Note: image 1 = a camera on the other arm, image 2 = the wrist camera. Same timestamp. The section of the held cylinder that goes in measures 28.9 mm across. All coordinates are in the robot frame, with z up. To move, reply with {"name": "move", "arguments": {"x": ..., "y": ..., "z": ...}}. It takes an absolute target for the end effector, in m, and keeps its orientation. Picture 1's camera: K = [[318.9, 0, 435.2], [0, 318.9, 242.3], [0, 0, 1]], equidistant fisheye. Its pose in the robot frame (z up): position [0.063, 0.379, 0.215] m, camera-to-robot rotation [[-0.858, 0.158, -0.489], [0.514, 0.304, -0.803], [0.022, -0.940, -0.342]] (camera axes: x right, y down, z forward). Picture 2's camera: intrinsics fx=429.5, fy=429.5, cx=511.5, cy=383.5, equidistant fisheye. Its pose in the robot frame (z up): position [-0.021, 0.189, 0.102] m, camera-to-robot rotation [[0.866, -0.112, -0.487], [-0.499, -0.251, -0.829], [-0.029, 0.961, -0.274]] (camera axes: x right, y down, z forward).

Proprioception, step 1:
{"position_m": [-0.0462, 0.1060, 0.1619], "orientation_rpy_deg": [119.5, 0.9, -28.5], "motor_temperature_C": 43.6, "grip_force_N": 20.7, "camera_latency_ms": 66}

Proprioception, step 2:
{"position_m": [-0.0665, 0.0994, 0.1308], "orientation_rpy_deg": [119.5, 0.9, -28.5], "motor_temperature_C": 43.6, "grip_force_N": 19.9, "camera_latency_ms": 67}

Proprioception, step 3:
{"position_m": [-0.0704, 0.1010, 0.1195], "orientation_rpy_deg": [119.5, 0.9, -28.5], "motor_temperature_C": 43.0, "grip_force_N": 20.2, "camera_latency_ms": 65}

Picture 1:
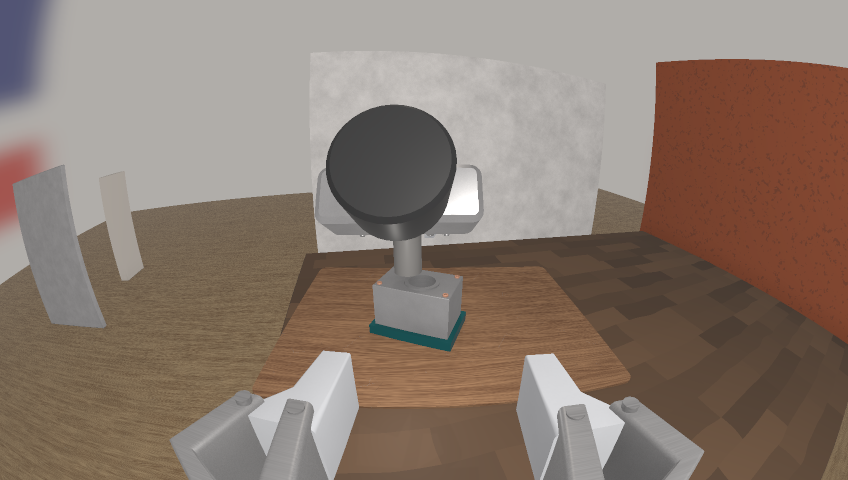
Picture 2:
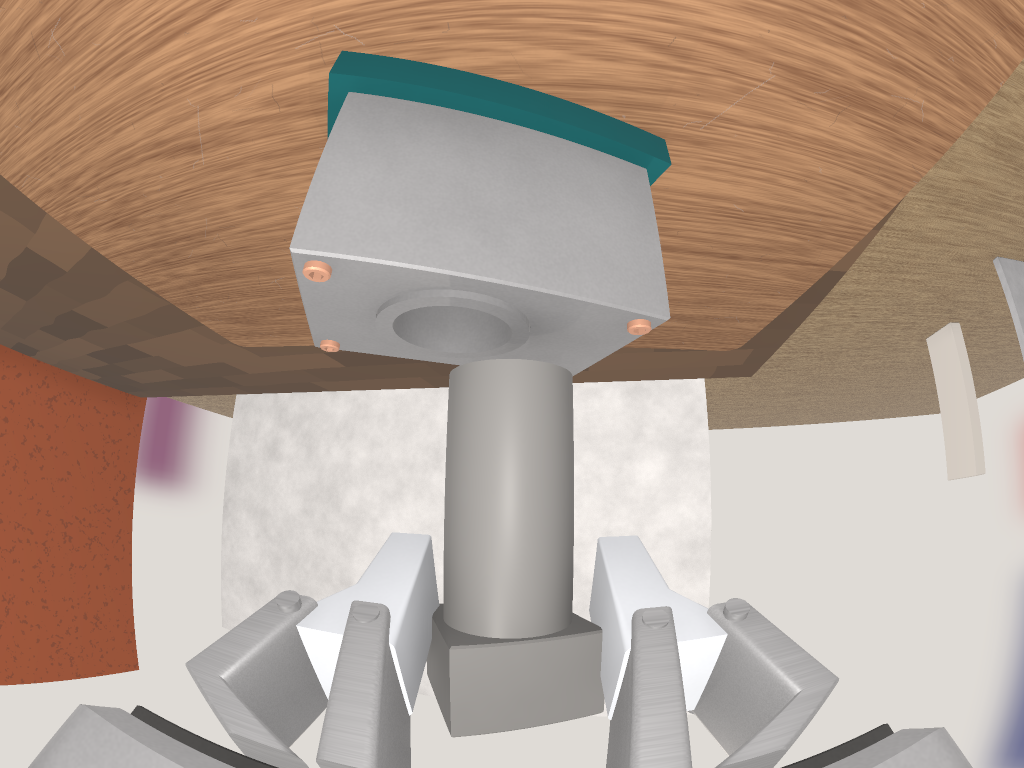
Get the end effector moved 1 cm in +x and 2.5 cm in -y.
{"name": "move", "arguments": {"x": -0.0604, "y": 0.0760, "z": 0.1195}}
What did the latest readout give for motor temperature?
43.0 C
